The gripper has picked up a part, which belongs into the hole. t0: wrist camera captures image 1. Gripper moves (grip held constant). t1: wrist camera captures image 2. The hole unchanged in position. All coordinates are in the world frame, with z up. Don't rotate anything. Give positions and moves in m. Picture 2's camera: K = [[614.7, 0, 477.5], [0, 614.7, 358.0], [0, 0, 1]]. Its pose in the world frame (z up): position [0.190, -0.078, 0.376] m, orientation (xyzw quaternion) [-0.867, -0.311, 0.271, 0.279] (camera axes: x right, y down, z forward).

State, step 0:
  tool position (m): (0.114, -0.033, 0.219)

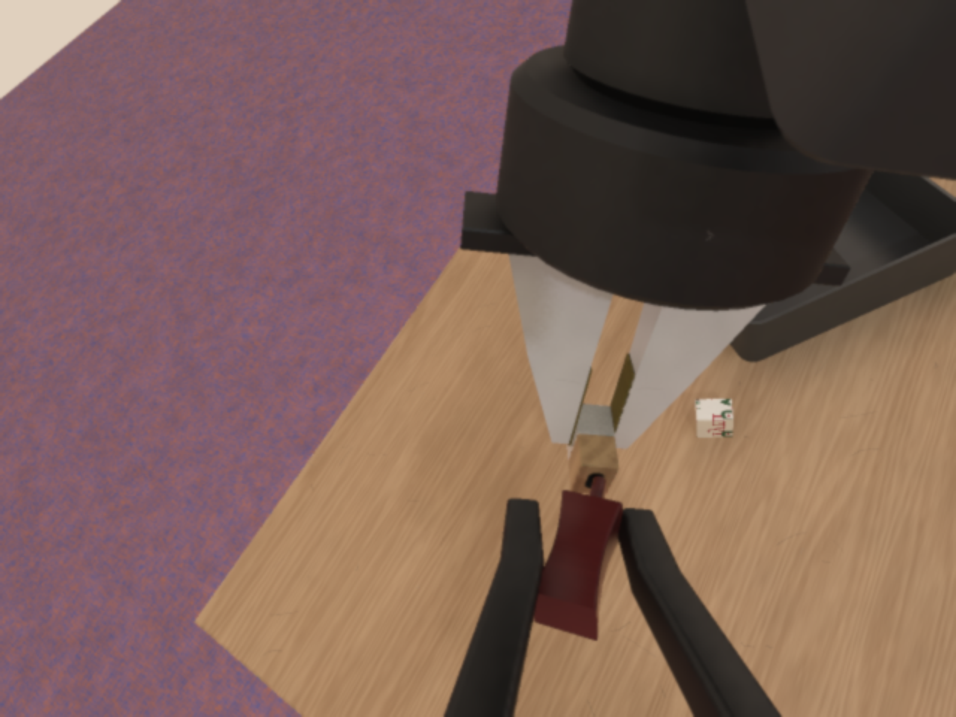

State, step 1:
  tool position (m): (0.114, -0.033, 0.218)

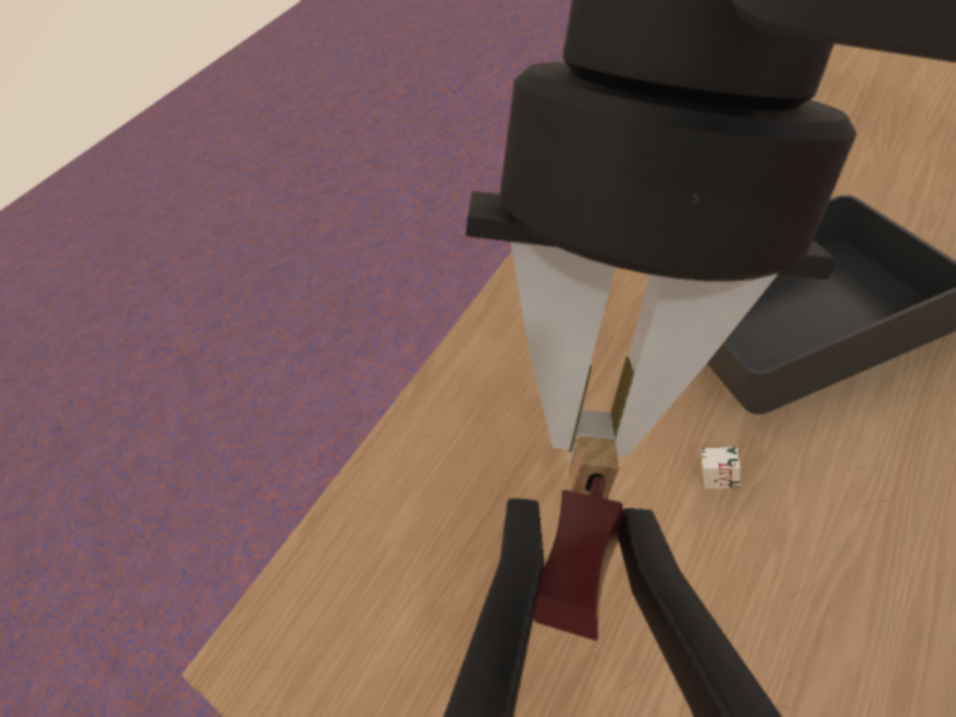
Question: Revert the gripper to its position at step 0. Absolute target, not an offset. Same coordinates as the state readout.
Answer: (0.114, -0.033, 0.219)
